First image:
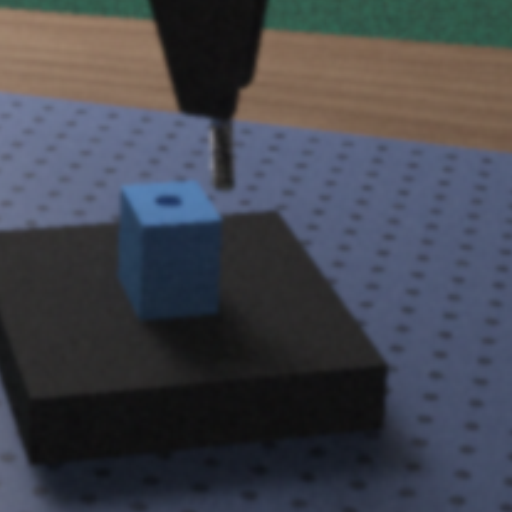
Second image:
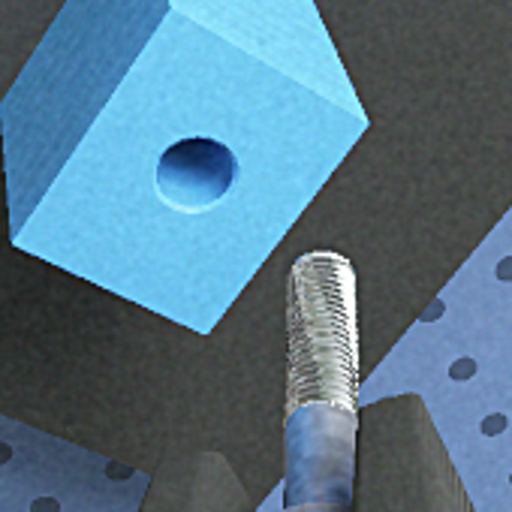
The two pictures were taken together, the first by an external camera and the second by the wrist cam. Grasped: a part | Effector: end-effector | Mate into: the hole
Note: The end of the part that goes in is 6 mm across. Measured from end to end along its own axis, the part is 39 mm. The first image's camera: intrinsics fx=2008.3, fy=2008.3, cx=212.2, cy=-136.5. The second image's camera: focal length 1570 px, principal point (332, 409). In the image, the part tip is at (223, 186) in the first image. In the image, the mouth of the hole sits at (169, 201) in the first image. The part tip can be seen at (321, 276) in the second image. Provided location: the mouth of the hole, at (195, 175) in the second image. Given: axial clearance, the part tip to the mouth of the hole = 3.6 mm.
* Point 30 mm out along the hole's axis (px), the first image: (173, 89)
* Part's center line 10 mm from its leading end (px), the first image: (222, 153)
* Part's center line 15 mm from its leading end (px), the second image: (321, 389)
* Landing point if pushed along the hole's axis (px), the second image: (313, 254)
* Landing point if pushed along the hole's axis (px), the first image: (223, 199)
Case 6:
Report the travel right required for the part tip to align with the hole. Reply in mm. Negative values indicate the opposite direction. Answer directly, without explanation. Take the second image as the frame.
-7.8
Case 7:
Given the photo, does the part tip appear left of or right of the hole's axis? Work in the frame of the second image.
Right
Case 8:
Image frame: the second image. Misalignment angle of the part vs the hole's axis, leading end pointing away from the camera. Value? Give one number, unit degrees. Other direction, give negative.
-1
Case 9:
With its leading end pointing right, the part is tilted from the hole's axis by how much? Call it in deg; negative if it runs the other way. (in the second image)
12
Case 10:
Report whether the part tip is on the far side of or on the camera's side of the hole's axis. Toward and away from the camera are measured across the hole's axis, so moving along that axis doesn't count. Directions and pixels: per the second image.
Far side
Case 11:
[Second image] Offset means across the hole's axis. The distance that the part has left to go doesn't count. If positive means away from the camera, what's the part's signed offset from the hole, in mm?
+11.4 mm
